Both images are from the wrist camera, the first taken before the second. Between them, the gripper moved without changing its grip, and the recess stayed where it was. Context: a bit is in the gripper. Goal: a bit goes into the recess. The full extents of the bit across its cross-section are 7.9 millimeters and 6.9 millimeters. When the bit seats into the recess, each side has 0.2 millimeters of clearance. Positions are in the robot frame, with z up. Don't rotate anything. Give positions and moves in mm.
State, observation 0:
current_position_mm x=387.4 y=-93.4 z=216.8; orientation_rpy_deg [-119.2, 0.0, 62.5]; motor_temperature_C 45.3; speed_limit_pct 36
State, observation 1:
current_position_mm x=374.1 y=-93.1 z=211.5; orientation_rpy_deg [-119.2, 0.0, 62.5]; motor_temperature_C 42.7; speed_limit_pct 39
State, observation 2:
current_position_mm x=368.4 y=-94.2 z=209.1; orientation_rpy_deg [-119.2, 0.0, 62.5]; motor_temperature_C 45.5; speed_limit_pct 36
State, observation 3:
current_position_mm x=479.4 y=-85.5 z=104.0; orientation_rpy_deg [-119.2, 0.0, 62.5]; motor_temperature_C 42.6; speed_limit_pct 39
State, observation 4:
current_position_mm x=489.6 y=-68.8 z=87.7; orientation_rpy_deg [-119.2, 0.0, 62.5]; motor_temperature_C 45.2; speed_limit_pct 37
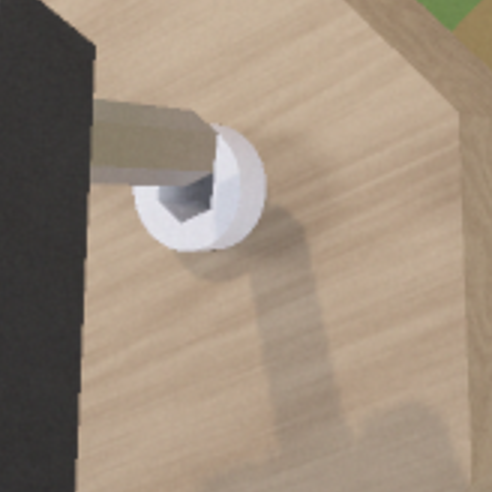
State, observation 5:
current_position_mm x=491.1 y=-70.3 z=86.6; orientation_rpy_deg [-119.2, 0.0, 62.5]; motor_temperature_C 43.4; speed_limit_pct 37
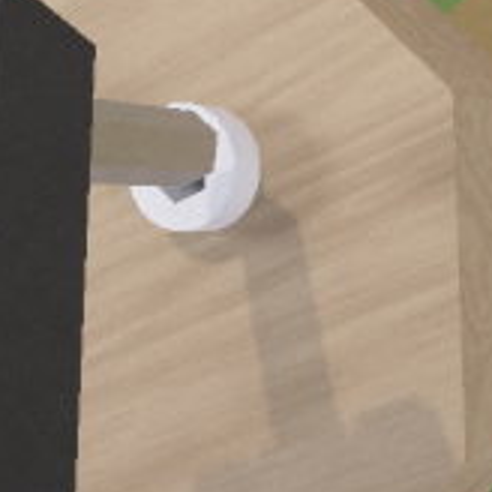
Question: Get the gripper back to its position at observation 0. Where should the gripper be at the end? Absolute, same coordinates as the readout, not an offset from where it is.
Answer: x=387.4 y=-93.4 z=216.8

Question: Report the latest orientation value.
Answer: [-119.2, 0.0, 62.5]
